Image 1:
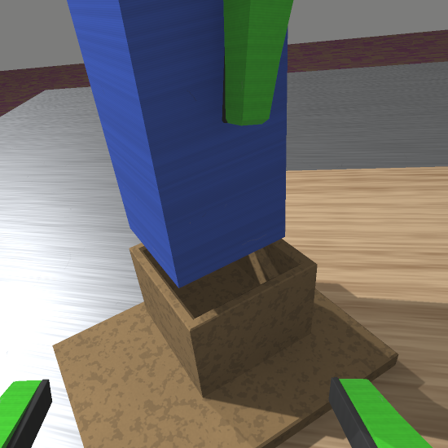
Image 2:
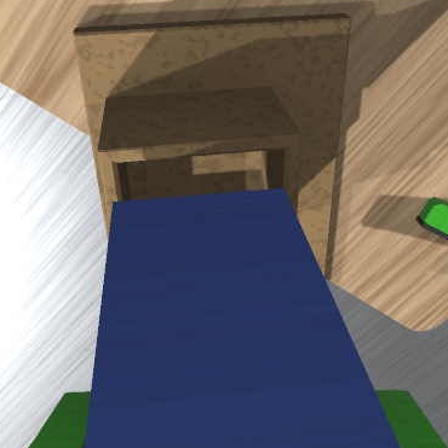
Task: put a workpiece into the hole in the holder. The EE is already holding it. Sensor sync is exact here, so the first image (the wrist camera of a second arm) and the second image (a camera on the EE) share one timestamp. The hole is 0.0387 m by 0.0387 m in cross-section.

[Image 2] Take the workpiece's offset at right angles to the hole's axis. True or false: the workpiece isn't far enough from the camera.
False
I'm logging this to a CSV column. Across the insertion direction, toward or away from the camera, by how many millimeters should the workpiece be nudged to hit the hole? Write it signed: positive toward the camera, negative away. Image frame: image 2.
2.7
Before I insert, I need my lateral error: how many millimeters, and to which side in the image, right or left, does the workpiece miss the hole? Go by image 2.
2.1 mm, left
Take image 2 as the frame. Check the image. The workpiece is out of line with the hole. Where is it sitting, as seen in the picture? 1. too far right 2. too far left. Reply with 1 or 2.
2
